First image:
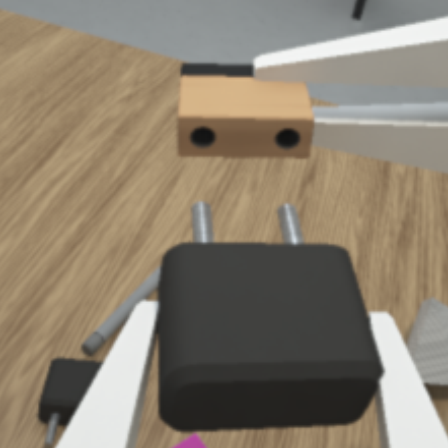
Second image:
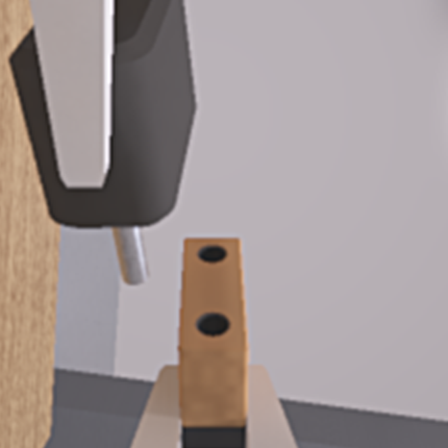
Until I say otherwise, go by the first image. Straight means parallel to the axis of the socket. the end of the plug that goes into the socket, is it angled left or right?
left
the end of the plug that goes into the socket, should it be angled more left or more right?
right
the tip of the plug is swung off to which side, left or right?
left
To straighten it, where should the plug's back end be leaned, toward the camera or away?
It should be leaned toward the camera.
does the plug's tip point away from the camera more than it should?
no
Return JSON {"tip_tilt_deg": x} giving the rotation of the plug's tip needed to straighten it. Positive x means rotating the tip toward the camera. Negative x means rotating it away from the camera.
{"tip_tilt_deg": -5}
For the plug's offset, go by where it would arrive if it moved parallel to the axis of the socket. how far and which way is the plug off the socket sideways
1.5 mm left
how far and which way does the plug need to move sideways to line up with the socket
1.5 mm right
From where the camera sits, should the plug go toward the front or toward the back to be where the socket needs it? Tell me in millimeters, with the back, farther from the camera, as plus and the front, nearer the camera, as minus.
-11.3 mm
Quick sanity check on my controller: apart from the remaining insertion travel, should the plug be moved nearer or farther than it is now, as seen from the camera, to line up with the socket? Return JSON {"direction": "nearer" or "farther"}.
{"direction": "nearer"}
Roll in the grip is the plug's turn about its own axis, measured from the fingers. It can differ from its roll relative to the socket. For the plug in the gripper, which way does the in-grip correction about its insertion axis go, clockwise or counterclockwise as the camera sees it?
counterclockwise
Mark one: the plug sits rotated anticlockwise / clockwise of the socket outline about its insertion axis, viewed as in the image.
clockwise
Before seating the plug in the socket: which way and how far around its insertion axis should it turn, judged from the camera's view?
counterclockwise 5°
